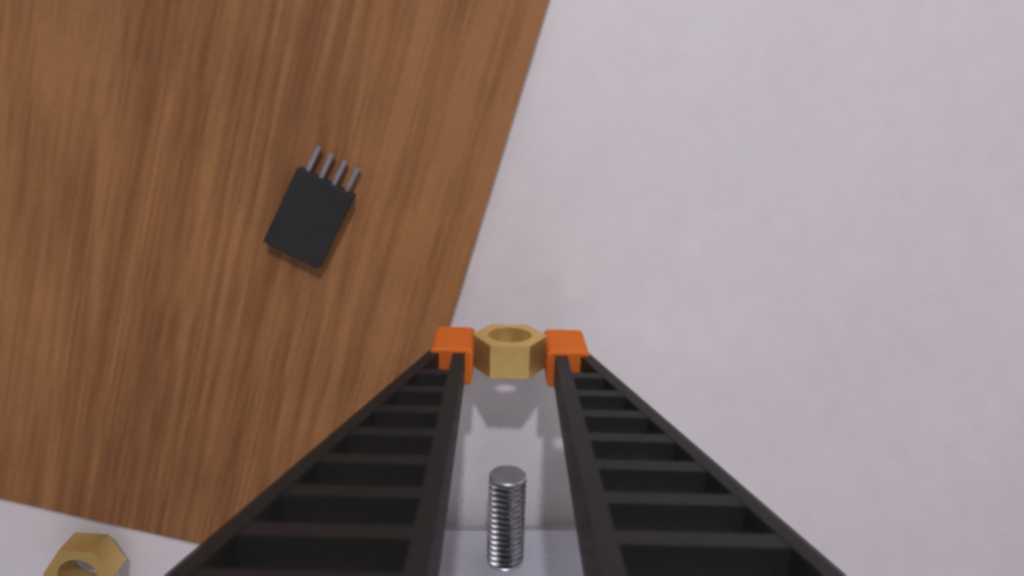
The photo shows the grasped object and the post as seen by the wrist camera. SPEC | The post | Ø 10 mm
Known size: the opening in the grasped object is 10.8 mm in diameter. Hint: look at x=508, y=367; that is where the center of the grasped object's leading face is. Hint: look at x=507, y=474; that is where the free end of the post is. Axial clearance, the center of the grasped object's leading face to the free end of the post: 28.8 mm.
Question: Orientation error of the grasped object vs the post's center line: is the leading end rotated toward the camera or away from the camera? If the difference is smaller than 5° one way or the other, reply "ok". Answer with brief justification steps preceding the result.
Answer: Leading end at x=508, y=367
10 mm back along its center line: x=510, y=328
If it were straight, that would be at x=510, y=328
The difference has a component of 0.0 px away from the camera
At about 1.33 px/mm, that's 0.0 / 1.33 = 0.0 mm
Its rear end leans asin(0.0 / 10) = 0° that way
Answer: ok
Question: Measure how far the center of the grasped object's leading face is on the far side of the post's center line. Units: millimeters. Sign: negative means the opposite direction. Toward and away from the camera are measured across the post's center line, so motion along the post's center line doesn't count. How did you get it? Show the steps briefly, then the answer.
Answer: Leading end at x=508, y=367, post at x=507, y=474
Gap along the axis ≈ 28.8 mm
Pushed straight on, it lands at x=505, y=470
Its miss has a component of 3.9 px away from the camera
Scale that way ≈ 2.04 px/mm
Offset = 3.9 / 2.04 = 1.9 mm
Answer: 1.9
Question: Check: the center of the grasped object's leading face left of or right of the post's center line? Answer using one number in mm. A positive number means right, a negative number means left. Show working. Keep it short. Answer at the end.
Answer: Leading end at x=508, y=367, post at x=507, y=474
Gap along the axis ≈ 28.8 mm
Pushed straight on, it lands at x=505, y=470
Its miss has a component of 2.0 px left
Scale that way ≈ 3.87 px/mm
Offset = 2.0 / 3.87 = 0.5 mm
Answer: -0.5
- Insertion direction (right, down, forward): [-0.03, 0.96, 0.27]
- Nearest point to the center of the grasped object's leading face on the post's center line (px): x=510, y=370
